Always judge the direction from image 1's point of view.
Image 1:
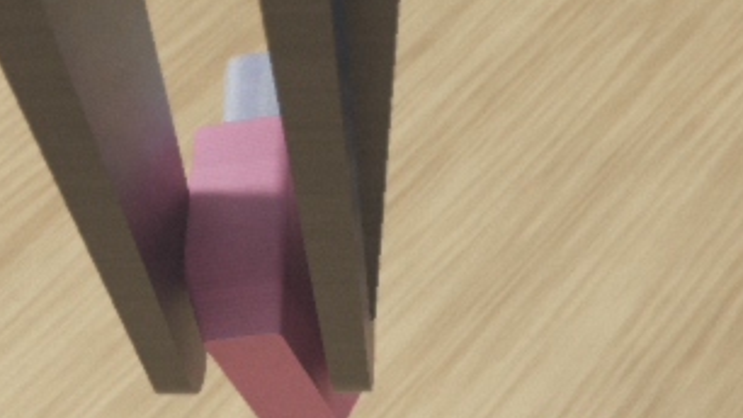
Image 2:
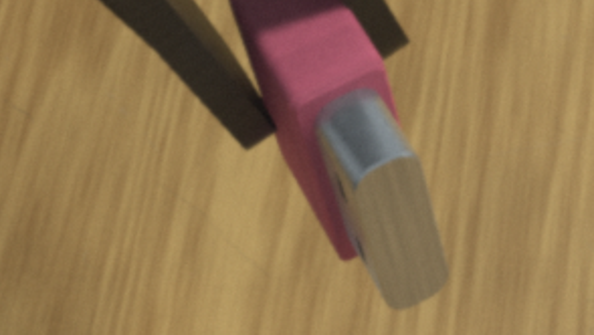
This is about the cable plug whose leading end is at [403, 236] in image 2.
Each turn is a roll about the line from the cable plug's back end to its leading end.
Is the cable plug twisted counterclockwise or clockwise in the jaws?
counterclockwise

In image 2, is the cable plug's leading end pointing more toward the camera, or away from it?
toward
